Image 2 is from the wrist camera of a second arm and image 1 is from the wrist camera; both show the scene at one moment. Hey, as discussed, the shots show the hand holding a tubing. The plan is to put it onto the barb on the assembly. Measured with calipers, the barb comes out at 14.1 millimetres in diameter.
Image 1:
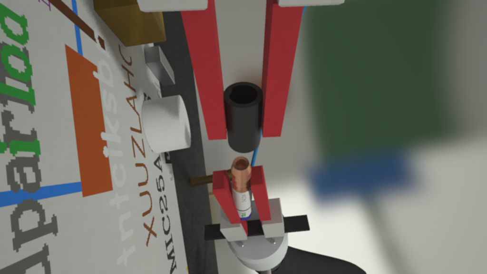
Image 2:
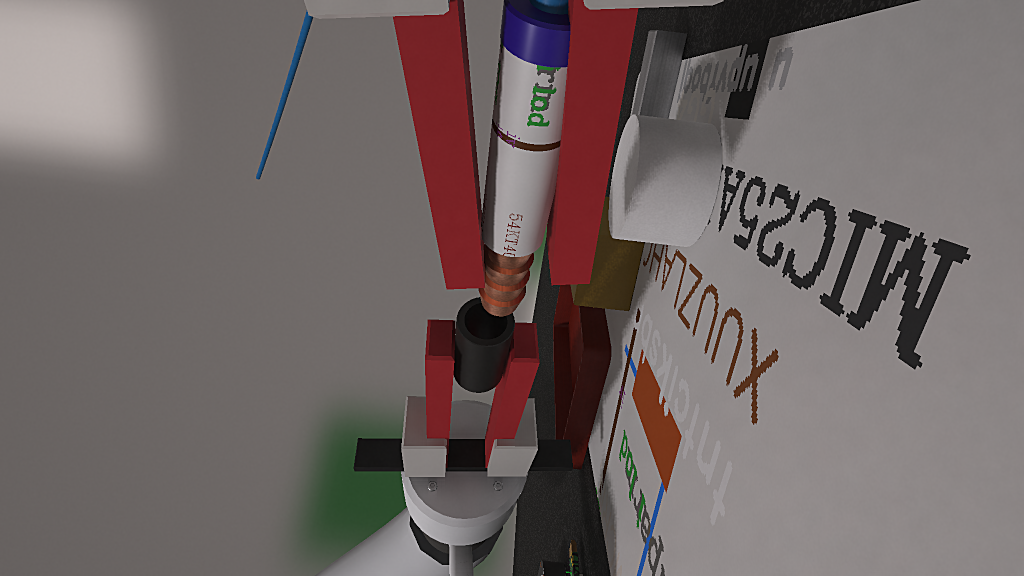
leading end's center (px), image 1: (244, 140)
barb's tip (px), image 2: (499, 301)
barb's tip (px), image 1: (240, 163)

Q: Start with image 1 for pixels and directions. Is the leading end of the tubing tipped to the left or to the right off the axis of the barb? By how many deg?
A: 0°
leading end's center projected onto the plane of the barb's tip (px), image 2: (490, 287)
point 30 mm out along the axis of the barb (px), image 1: (239, 135)

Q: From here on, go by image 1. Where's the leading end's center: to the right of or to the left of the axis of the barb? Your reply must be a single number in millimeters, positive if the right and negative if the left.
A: 2.5

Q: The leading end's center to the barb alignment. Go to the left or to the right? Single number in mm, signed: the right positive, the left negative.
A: -2.5
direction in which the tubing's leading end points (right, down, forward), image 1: [0.01, 0.64, 0.77]
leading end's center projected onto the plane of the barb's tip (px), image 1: (244, 156)
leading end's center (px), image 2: (486, 320)

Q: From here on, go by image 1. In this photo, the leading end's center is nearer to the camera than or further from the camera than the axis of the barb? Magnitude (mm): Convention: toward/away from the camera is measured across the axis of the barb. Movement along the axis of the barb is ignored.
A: further, 5.0 mm

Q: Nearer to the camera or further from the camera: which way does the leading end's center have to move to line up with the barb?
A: nearer

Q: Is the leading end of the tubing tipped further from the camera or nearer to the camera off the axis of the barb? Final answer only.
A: nearer

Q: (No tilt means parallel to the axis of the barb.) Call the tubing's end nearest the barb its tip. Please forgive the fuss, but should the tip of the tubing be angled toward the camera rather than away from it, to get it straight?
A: No
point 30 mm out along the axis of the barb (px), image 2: (490, 350)
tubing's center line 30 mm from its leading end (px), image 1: (243, 104)
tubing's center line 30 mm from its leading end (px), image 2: (479, 361)

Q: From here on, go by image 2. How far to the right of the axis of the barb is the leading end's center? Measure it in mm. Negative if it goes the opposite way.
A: -3.3

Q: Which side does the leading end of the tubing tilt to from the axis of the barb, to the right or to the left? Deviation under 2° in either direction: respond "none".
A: none
